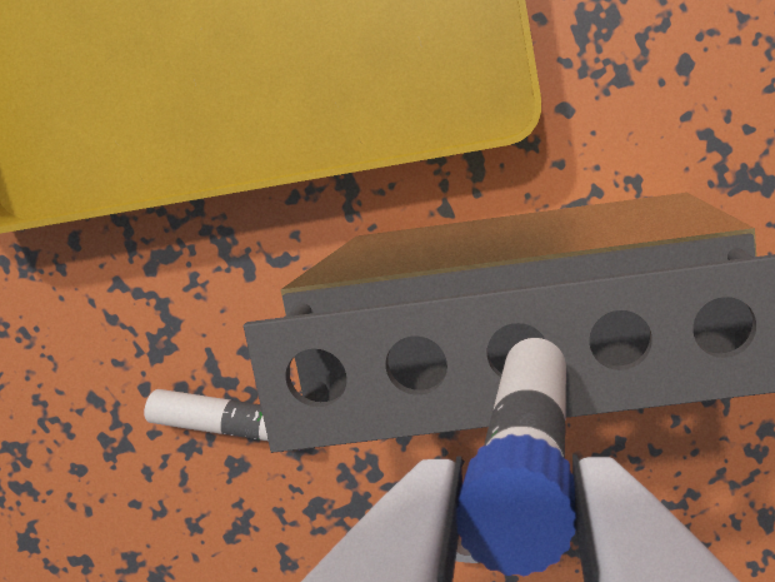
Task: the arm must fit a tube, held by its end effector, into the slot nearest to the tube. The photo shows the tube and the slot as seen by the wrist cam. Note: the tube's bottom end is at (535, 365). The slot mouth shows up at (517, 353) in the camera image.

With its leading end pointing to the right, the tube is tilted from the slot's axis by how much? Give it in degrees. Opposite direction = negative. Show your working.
Leading end at (535, 365)
50 mm back along its center line: (522, 465)
If it were straight, that would be at (536, 463)
The difference has a component of 14.3 px to the left
At about 5.66 px/mm, that's 14.3 / 5.66 = 2.5 mm
Its tail end leans asin(2.5 / 50) = 3° that way, so its leading end points to the right
Answer: +3

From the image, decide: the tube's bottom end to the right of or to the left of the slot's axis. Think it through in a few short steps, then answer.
Leading end at (535, 365), slot at (517, 353)
Gap along the axis ≈ 9.1 mm
Pushed straight in, it lands at (535, 353)
Its miss has a component of 17.8 px to the right
Scale that way ≈ 3.9 px/mm
Offset = 17.8 / 3.9 = 4.6 mm
Answer: Right

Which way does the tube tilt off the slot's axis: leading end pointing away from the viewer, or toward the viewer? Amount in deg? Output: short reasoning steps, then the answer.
Leading end at (535, 365)
50 mm back along its center line: (522, 465)
If it were straight, that would be at (536, 463)
The difference has a component of 2.9 px away from the viewer
At about 5.23 px/mm, that's 2.9 / 5.23 = 0.6 mm
Its tail end leans asin(0.6 / 50) = 1° that way, so its leading end points toward the viewer
Answer: Toward, 1°
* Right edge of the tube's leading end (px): (563, 366)
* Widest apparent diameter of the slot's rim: 62 px
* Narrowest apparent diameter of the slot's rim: 59 px
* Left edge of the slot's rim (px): (486, 352)
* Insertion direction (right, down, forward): [0.02, -0.20, 0.98]
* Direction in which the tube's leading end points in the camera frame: [0.07, -0.21, 0.98]
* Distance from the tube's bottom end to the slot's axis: 4.6 mm
